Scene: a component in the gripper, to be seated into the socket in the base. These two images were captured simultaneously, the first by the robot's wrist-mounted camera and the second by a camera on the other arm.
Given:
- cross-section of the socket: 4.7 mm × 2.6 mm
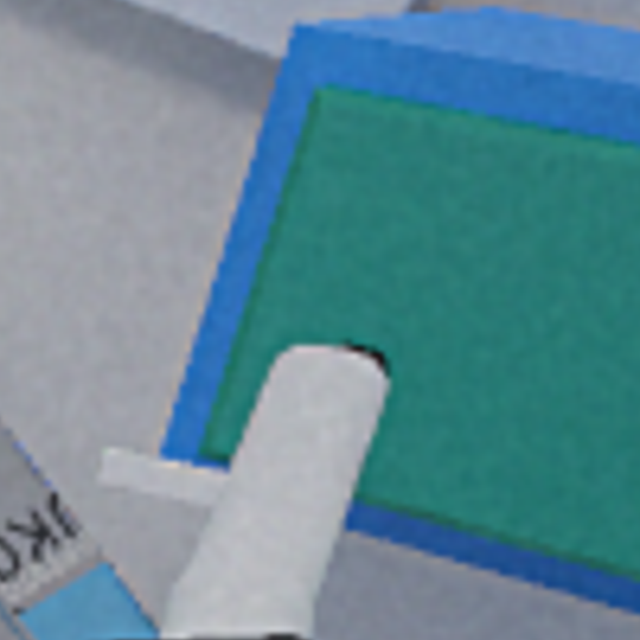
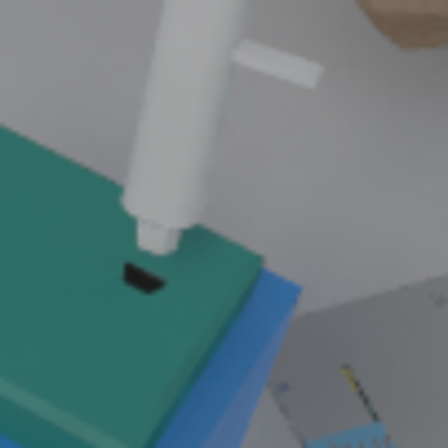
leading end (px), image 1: [336, 360]
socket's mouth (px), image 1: [357, 364]
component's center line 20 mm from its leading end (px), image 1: [294, 469]
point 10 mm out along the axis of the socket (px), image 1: [332, 381]
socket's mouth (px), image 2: [141, 279]
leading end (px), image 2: [153, 245]
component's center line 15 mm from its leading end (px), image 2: [179, 126]
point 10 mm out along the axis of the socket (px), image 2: [158, 222]
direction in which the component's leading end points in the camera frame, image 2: [-0.08, 0.78, 0.62]
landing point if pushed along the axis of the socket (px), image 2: [140, 289]
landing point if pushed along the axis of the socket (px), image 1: [355, 348]

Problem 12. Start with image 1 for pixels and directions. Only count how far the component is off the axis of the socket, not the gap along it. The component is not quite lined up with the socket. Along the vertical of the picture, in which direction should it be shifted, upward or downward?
Downward

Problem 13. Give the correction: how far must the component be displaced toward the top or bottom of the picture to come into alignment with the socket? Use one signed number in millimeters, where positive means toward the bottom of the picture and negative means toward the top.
+1.3 mm

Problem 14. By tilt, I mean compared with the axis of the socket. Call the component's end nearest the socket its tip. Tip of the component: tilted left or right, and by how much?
Left by 4°

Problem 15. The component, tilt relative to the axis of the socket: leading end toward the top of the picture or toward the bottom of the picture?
up

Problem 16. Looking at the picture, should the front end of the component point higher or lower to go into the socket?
lower

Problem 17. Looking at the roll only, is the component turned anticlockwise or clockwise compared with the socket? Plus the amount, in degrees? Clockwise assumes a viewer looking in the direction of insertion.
Hard to tell from this view: somewhere between 17° clockwise and 11° anticlockwise. I'd look again from closer, or from another side.
